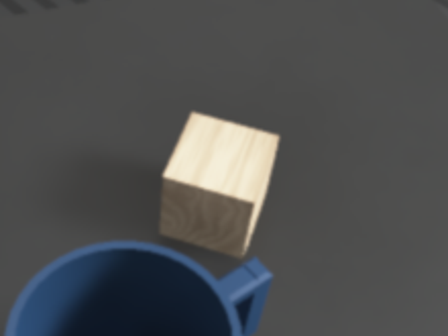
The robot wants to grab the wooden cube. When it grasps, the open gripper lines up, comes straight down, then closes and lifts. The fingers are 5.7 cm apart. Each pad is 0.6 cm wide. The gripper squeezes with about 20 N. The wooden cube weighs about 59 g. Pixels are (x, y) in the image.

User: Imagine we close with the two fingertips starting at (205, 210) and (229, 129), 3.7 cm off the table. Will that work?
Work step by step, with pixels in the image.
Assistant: Way in: clear.
The fingers overlap it by 0.9 cm from their tips.
Width at the pads: 4.6 cm
Once gripped, the pads press on it head-on.
Weight: about 59 g
Center of mass: (217, 186), 0.1 cm horizontally from the middle of where it's gripped
The pads can hold that.
Answer: Yes
